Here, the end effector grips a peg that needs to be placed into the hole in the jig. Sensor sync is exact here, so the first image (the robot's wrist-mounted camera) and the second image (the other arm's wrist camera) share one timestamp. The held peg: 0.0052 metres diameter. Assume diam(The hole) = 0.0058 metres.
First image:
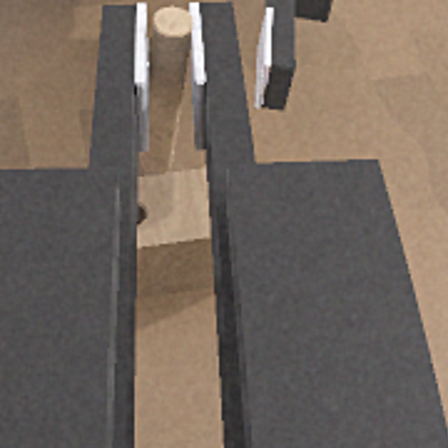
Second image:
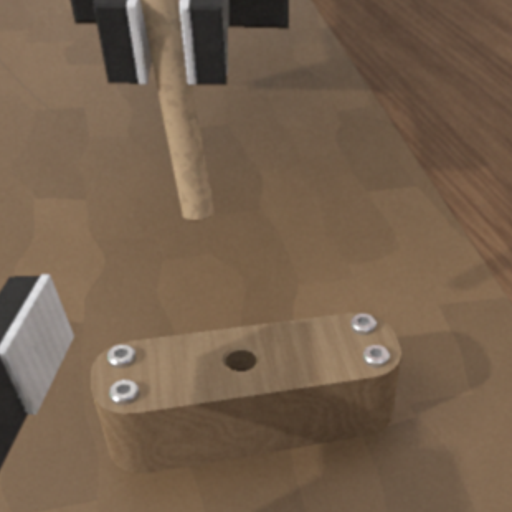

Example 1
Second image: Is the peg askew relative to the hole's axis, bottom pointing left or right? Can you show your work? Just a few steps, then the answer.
Bottom at (198, 215)
30 mm back along its center line: (162, 18)
If it were straight, that would be at (178, 31)
The difference has a component of 16.5 px left
At about 7.19 px/mm, that's 16.5 / 7.19 = 2.3 mm
Its back end leans asin(2.3 / 30) = 4° that way, so its bottom points right
Final answer: right
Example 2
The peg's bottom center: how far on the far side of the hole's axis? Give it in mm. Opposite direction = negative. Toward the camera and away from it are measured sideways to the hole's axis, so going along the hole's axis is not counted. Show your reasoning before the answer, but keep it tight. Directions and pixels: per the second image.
The second image: bottom at (198, 215), hole at (241, 358)
The first image: bottom at (156, 161), hole at (131, 213)
Let g be the gap along the axis, d the offset away from the second image's camera, and s the offset to the right in the second image
s ≈ -4.9 mm
In the second image it looks 24.6 mm out along the axis: 0.72 g + 0.7 d + 0.02 s = 24.6
In the first image it looks 8.0 mm out along the axis: 0.66 g - 0.75 d + 0.01 s = 8.0
Solving: g = 24.1 mm, d = 10.5 mm
Final answer: 10.5
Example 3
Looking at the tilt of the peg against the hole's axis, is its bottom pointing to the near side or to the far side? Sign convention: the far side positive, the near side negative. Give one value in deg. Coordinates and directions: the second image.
-14
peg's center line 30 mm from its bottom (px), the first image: (170, 45)
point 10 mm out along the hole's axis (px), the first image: (128, 178)
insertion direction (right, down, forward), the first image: [0.04, 0.74, 0.68]
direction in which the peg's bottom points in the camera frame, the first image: [-0.05, 0.55, 0.83]
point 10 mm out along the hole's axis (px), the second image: (238, 317)
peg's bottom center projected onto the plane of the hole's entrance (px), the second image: (210, 323)
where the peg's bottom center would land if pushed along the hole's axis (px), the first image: (160, 253)
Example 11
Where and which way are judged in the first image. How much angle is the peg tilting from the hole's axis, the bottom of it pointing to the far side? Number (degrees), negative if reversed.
14
